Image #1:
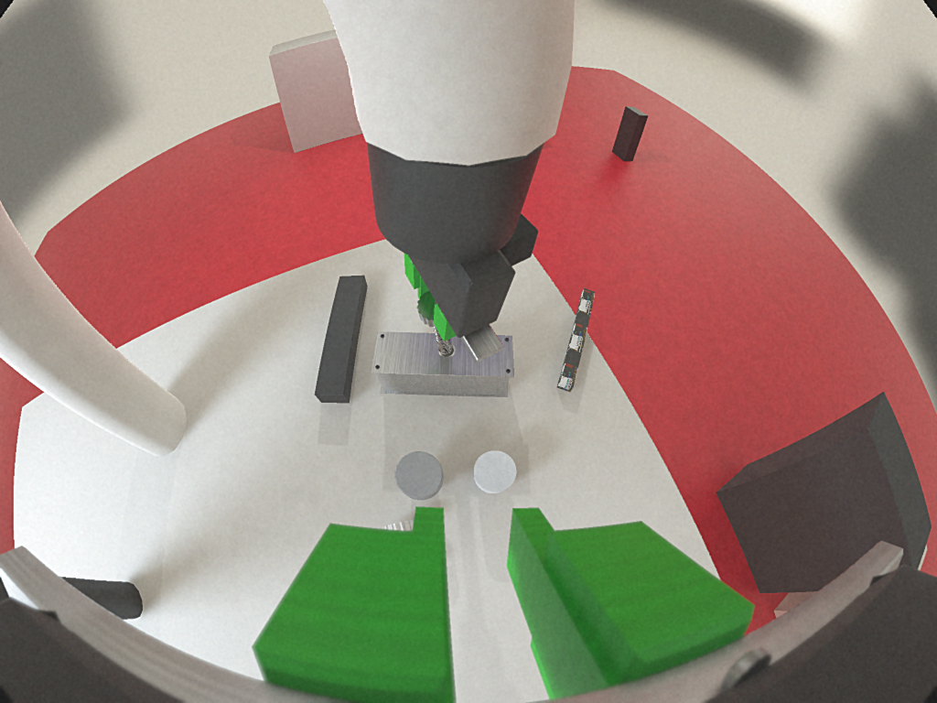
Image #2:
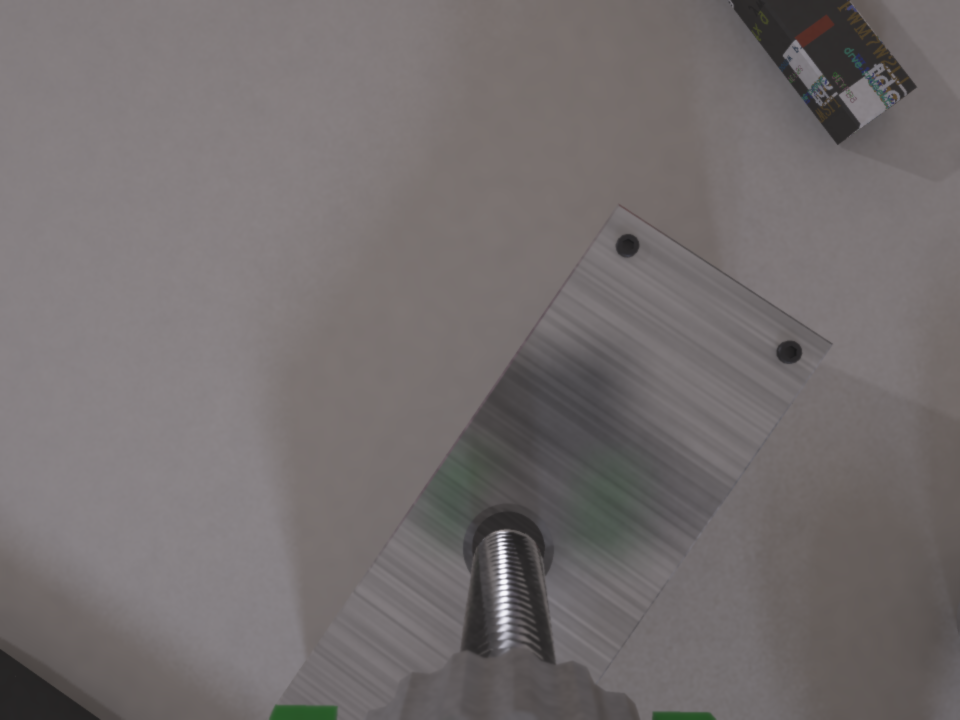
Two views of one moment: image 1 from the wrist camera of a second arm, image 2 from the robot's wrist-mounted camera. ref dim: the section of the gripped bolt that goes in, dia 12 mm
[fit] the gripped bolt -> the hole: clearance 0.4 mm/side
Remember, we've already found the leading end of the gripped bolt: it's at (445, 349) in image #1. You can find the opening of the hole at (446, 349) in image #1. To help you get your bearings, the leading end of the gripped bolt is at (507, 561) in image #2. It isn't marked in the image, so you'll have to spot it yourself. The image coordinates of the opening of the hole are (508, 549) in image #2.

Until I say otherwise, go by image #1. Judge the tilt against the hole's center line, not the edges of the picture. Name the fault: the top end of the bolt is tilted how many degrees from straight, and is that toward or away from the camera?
4 degrees toward the camera

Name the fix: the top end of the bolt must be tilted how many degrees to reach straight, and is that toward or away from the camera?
4 degrees away from the camera

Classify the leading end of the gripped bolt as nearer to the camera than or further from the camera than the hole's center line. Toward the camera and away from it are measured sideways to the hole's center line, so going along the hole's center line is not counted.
Nearer

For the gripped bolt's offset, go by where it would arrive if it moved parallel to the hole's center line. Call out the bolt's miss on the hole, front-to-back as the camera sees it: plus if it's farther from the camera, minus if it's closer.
-1 mm

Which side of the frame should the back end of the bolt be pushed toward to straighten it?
Right

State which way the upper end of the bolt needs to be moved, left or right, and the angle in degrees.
Right, 4 degrees

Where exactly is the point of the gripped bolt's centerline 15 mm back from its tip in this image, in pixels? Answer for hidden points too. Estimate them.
(443, 341)

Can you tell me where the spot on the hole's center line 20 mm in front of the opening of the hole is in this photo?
(446, 338)

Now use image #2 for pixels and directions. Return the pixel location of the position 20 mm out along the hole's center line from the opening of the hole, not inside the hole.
(504, 579)

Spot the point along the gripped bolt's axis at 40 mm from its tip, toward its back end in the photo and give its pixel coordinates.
(507, 677)

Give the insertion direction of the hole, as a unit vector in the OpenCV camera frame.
[0.07, 0.02, 1.00]

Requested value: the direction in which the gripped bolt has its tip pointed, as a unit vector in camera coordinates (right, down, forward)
[0.05, -0.07, 1.00]

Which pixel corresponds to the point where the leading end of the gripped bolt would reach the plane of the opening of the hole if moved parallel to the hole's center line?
(508, 557)

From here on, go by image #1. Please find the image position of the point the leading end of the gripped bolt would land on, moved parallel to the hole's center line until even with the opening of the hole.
(445, 350)

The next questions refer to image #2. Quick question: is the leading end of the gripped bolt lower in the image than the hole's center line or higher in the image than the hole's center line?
Lower

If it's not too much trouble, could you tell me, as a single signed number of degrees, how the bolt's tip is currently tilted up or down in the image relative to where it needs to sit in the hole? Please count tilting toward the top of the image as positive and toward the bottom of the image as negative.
+5°

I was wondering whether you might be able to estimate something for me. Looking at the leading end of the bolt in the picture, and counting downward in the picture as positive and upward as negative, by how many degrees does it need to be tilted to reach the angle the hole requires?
+5°
